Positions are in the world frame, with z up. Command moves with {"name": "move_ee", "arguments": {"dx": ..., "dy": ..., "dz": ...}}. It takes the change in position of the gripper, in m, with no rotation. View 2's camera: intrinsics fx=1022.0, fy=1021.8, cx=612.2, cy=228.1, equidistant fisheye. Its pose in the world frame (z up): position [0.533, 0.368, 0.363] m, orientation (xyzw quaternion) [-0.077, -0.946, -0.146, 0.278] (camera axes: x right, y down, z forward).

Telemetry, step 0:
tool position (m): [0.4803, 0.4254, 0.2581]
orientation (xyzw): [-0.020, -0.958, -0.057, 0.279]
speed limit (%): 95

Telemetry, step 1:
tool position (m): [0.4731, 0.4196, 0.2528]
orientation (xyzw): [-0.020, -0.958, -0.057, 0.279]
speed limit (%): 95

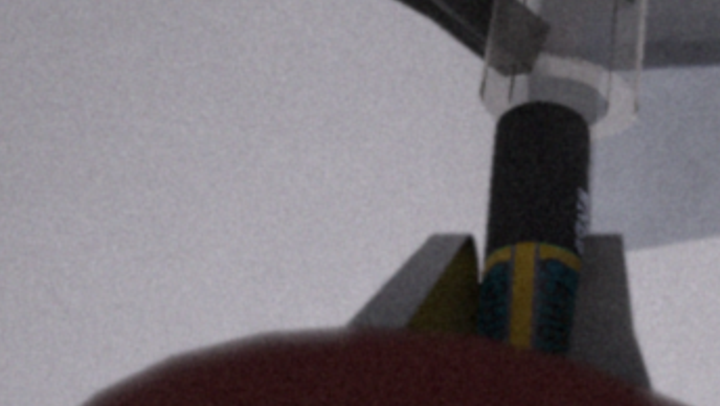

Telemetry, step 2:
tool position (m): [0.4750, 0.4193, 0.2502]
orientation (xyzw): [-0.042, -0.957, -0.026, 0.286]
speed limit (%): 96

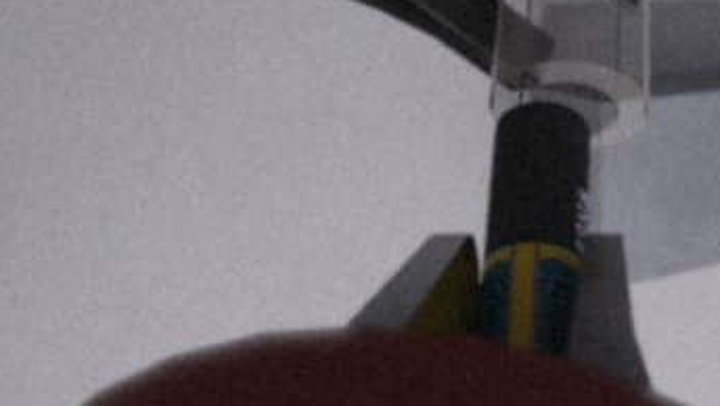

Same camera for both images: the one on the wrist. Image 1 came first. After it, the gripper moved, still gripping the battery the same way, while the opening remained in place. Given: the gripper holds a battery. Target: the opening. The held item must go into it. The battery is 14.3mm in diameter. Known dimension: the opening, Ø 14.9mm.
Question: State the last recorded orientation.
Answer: [-0.042, -0.957, -0.026, 0.286]
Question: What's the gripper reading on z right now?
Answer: 0.2502 m
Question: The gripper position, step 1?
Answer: [0.4731, 0.4196, 0.2528]
